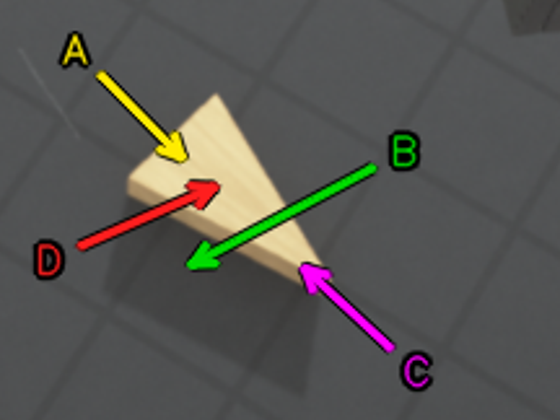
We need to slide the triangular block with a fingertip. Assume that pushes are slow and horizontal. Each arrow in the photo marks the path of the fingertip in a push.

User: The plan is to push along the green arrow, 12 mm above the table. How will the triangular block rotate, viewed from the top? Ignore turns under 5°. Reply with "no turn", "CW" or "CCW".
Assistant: CW
